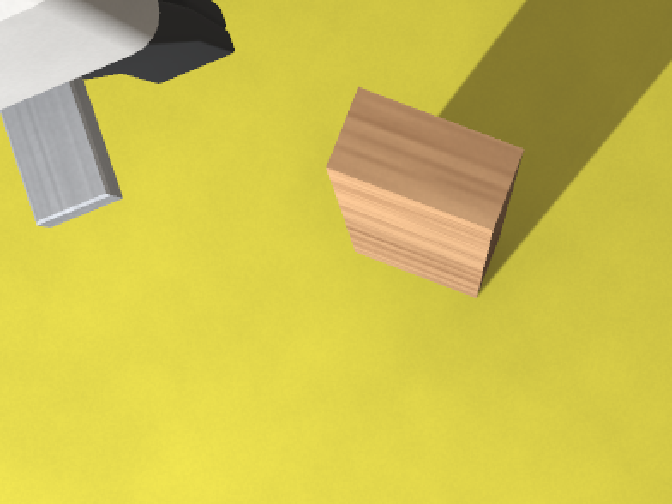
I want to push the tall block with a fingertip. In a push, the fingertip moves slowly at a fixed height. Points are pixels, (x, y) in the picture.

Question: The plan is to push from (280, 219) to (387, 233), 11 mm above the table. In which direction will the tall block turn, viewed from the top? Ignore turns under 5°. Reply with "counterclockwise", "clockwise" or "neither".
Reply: neither
